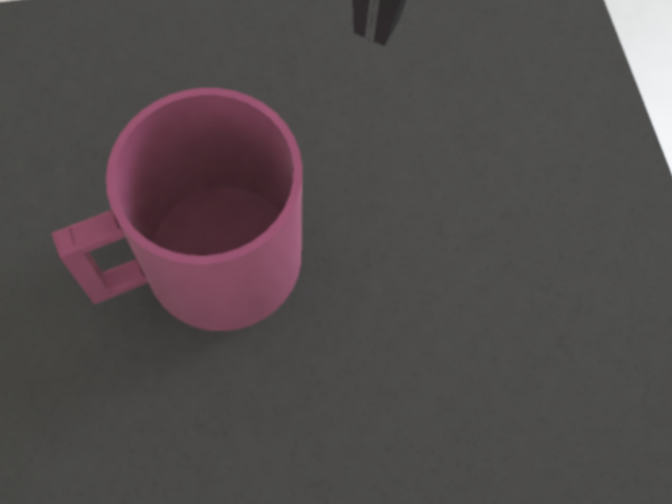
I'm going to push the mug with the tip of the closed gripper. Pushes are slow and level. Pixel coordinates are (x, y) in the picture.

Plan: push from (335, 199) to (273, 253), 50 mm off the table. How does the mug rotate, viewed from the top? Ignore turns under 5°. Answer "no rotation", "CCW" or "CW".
CW
